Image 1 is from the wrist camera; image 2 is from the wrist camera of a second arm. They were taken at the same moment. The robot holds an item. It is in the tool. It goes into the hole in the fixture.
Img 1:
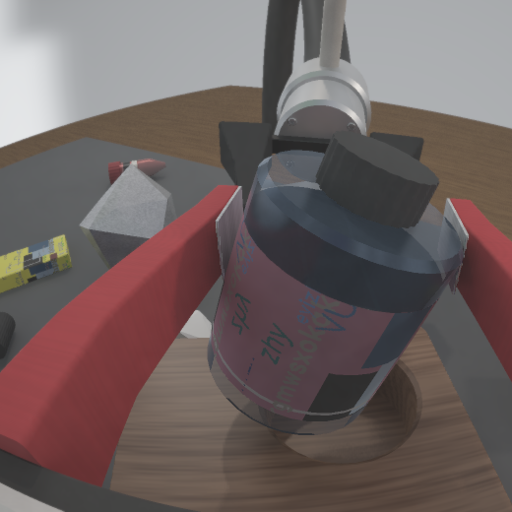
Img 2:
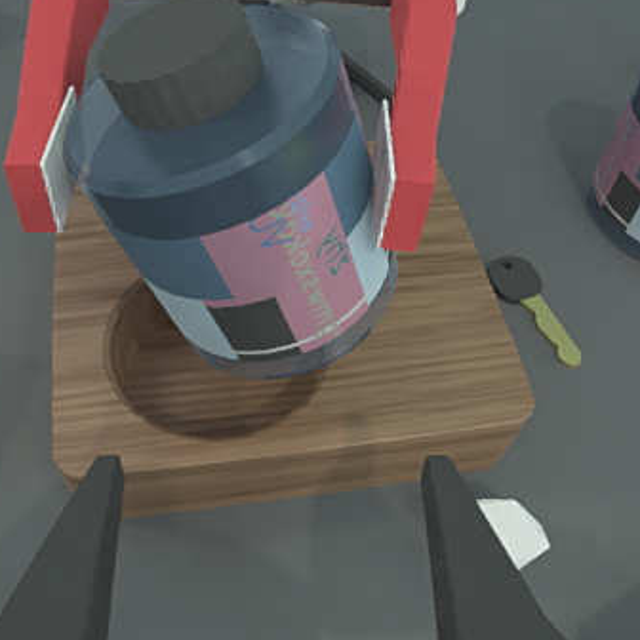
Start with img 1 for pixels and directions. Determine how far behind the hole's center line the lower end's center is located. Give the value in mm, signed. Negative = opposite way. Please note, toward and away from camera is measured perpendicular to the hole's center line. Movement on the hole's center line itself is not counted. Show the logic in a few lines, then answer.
Img 1: lower end at [289, 366], hole at [340, 393]
Img 2: lower end at [286, 285], hole at [216, 338]
Let g be the gap along the axis, d the offset away from img 1's camera, and s the offset to the right in img 1
s ≈ -18.4 mm
In img 1 it looks 8.1 mm out along the axis: 0.62 g + 0.78 d + 0.07 s = 8.1
In img 2 it looks 12.9 mm out along the axis: 0.57 g - 0.82 d + 0.04 s = 12.9
Solving: g = 19.2 mm, d = -3.3 mm
=> -3.3
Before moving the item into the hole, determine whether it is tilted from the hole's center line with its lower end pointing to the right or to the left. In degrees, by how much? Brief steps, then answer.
Lower end at [289, 366]
50 mm back along its center line: [343, 249]
If it were straight, that would be at [283, 239]
The difference has a component of 60.1 px to the right
At about 3.67 px/mm, that's 60.1 / 3.67 = 16.4 mm
Its back end leans asin(16.4 / 50) = 19° that way, so its lower end points to the left
=> 19 degrees left
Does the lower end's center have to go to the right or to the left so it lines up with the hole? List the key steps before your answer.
Lower end at [289, 366], hole at [340, 393]
Gap along the axis ≈ 19.3 mm
Pushed straight in, it lands at [292, 400]
Its miss has a component of 48.4 px to the left
Scale that way ≈ 2.62 px/mm
Offset = 48.4 / 2.62 = 18.5 mm
=> right
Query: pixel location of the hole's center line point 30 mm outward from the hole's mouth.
[343, 338]
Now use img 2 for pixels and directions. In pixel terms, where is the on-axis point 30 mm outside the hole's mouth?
[213, 267]
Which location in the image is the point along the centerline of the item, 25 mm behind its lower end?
[257, 221]
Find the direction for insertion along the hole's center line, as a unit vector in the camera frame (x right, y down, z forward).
[-0.04, 0.52, 0.85]
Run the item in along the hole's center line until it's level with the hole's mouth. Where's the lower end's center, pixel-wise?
[282, 328]
